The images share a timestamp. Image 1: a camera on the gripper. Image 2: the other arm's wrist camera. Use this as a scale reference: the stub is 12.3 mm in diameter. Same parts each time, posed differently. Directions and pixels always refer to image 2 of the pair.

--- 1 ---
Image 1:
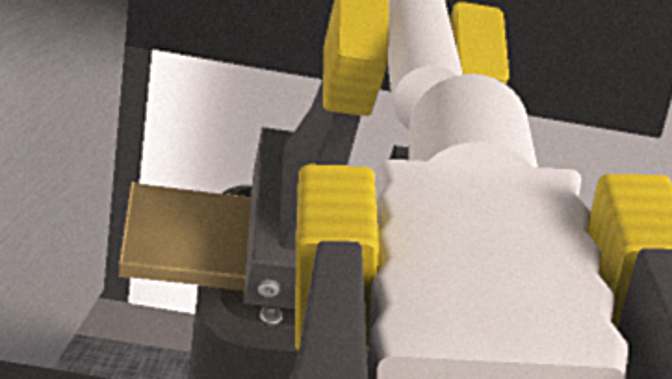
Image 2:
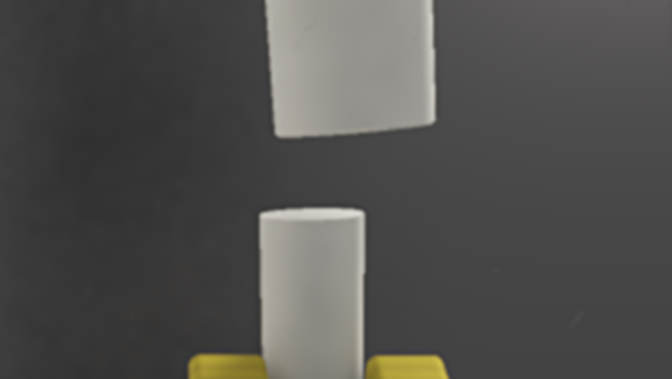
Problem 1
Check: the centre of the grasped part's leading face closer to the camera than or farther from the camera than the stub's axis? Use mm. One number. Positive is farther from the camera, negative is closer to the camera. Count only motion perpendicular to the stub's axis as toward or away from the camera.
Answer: 1.4
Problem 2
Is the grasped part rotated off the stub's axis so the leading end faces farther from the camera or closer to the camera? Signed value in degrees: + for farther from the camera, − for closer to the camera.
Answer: 1
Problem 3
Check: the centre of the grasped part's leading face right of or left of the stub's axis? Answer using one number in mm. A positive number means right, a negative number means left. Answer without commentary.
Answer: 5.1
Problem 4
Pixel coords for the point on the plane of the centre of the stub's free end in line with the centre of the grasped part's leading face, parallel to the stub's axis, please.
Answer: (354, 212)

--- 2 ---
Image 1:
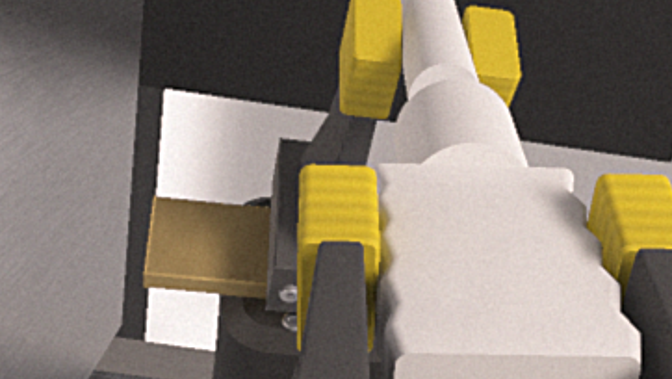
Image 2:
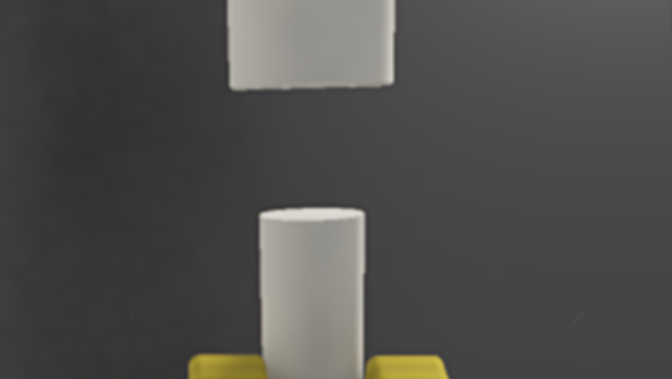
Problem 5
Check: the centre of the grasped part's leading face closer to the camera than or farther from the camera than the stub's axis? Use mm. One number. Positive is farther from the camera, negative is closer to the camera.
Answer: 0.0
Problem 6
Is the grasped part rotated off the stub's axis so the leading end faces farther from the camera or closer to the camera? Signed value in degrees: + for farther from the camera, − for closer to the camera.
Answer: 0
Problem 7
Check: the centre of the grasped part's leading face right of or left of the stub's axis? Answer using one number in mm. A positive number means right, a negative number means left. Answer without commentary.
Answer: 0.0
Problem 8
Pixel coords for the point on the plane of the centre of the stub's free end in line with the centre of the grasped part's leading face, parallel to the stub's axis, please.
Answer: (311, 214)

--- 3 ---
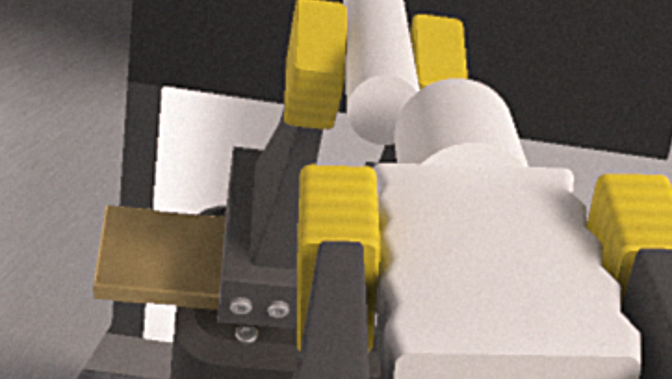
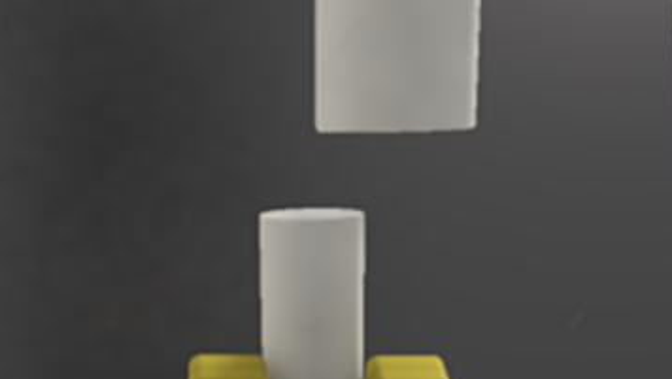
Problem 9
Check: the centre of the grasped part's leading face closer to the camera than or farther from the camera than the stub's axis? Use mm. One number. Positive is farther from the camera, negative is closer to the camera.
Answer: 3.5
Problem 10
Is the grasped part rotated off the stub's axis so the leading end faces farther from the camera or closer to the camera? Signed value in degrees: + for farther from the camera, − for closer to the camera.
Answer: 0
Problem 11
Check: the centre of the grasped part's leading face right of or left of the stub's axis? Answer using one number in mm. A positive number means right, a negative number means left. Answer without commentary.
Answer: 9.8
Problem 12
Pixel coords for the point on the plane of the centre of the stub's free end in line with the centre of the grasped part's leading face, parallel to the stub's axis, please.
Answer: (393, 210)

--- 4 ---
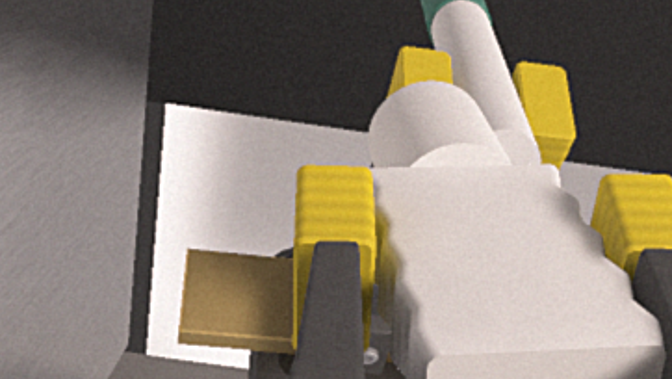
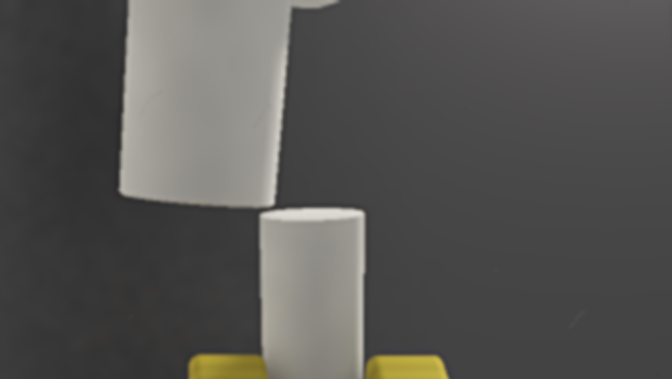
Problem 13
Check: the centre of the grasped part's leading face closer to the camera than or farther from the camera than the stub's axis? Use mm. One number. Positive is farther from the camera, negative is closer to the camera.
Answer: 2.5
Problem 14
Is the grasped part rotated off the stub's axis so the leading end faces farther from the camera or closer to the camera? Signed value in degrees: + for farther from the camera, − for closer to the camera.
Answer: -2
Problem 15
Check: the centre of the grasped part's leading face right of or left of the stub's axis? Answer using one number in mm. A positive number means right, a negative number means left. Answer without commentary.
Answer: -13.8
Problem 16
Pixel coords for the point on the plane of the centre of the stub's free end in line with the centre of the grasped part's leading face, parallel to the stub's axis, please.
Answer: (197, 215)

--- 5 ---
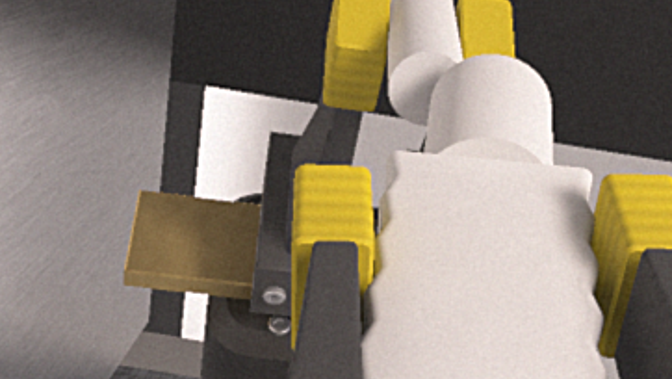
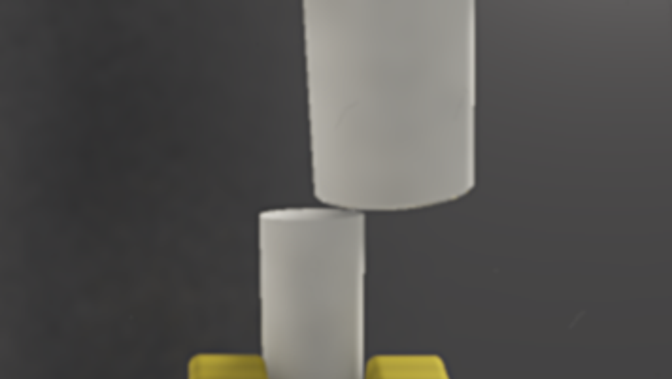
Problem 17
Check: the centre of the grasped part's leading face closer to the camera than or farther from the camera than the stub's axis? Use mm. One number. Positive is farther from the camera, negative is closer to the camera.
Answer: 1.5
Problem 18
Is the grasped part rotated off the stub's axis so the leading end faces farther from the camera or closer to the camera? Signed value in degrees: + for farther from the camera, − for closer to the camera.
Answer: 9
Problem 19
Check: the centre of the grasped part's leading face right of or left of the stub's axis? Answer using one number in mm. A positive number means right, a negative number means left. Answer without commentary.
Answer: 9.7
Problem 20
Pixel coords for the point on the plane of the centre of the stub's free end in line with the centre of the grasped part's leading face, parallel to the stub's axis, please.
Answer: (392, 211)

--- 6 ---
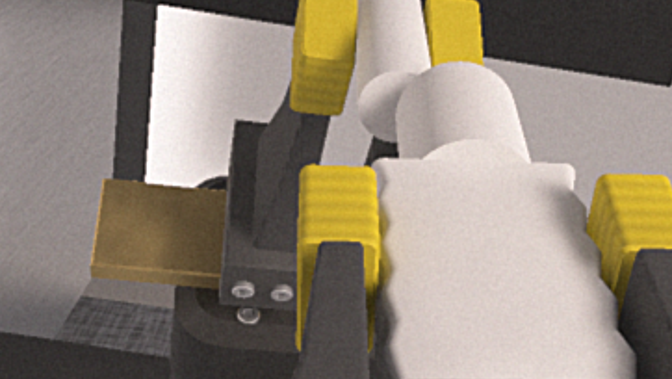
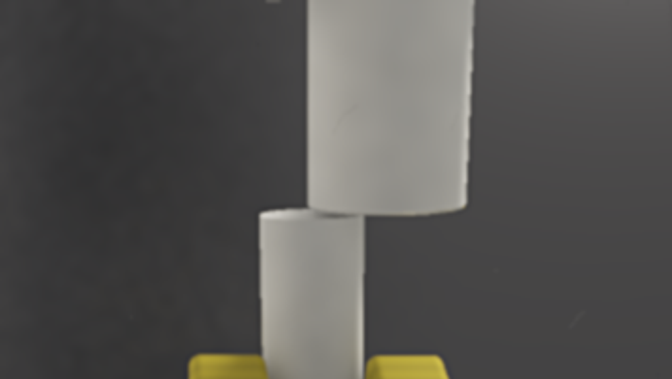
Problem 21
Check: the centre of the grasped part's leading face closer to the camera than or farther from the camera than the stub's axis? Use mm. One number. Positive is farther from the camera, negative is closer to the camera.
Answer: 1.9
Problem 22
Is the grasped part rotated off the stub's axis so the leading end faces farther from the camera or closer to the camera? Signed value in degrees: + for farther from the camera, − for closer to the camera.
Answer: 1
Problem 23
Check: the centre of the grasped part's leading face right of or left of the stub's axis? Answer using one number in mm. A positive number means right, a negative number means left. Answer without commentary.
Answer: 8.9
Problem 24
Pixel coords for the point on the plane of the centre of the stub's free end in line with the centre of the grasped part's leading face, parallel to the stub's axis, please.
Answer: (385, 211)
